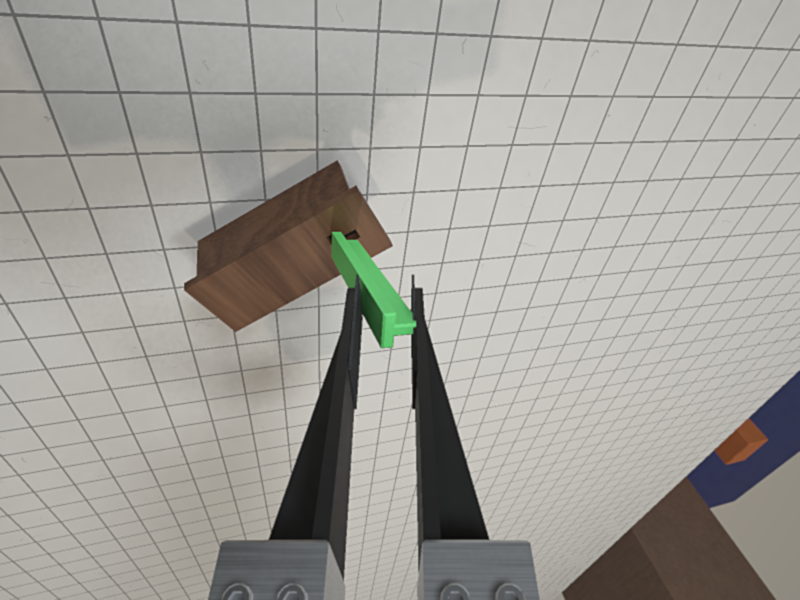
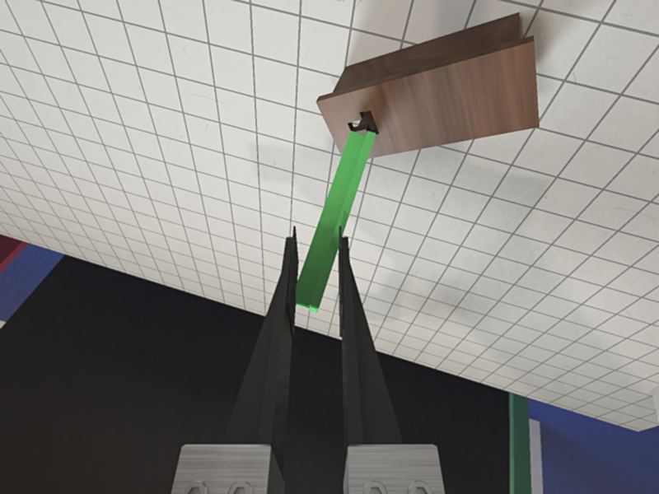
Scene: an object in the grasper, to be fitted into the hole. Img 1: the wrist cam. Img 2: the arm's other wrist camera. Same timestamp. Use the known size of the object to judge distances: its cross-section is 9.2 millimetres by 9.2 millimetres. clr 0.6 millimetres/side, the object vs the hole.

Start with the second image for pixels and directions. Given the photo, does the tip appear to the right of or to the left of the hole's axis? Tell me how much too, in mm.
right, 1.5 mm
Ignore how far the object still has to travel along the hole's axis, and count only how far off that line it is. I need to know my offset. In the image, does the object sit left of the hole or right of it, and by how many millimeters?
Right of it, 1.5 mm
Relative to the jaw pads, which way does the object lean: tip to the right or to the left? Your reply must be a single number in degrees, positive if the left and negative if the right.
-18
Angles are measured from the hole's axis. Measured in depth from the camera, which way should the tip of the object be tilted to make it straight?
Away from the camera
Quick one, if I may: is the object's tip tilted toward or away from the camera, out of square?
Toward
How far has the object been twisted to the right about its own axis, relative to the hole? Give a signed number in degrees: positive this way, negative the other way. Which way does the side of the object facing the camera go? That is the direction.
34
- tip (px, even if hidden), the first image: [344, 243]
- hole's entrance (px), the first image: [345, 240]
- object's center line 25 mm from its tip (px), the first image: [360, 268]
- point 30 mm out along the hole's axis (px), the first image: [363, 295]
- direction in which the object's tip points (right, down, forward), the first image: [-0.30, -0.41, 0.86]
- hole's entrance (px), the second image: [361, 125]
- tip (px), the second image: [362, 135]
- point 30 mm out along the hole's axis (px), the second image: [341, 176]
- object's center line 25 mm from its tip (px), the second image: [342, 193]
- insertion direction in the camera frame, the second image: [0.27, -0.76, 0.60]
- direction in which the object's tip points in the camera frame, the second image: [0.30, -0.90, 0.31]
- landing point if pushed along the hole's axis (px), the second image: [364, 129]
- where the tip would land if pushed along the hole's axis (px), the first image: [342, 236]
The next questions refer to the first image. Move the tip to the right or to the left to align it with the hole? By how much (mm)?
right, 0.9 mm
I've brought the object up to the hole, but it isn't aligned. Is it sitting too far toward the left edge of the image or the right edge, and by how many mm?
The left edge, 0.9 mm
